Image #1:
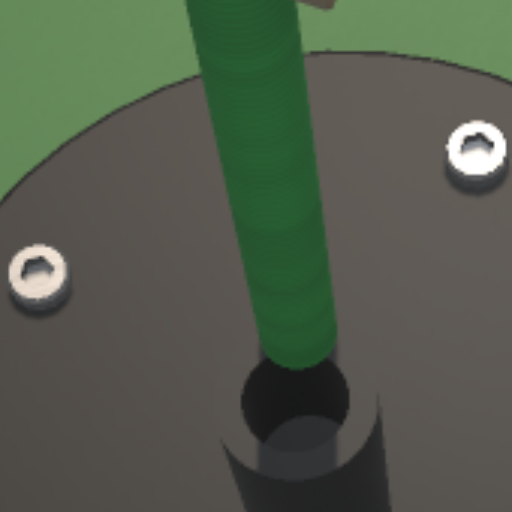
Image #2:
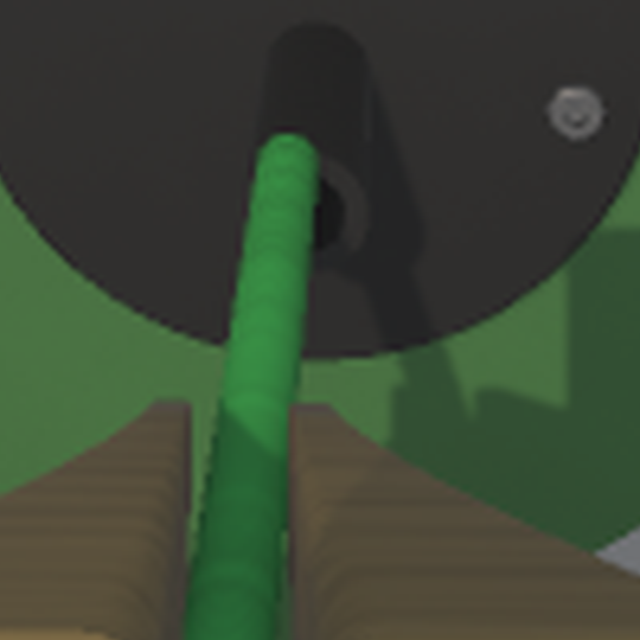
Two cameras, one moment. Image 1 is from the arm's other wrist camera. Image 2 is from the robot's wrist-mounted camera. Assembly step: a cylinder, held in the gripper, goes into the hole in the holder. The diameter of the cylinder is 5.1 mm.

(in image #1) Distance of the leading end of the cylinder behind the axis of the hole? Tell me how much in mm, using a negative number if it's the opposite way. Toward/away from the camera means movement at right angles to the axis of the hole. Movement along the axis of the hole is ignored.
4.5
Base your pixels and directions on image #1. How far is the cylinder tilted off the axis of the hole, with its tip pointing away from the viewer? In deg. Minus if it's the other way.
-1.5
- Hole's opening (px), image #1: x=295, y=400
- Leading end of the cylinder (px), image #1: x=298, y=332
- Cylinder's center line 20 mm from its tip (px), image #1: x=273, y=188
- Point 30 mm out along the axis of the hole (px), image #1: x=249, y=196
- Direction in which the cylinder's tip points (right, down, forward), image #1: [0.10, 0.26, 0.96]
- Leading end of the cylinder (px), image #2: x=288, y=164
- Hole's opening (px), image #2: x=304, y=213
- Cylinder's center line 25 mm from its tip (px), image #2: x=267, y=329
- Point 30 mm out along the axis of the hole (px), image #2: x=283, y=443
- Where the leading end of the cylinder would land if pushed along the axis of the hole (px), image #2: x=288, y=163
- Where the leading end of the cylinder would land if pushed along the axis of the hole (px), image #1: x=298, y=333
